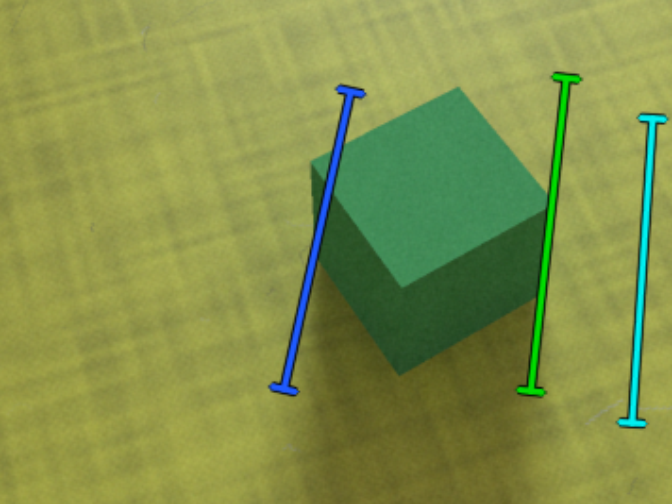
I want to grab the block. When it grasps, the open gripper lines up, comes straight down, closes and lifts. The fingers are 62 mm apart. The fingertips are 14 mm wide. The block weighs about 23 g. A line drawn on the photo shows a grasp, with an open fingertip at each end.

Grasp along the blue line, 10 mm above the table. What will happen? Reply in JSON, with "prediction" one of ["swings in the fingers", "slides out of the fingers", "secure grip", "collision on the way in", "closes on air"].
{"prediction": "slides out of the fingers"}
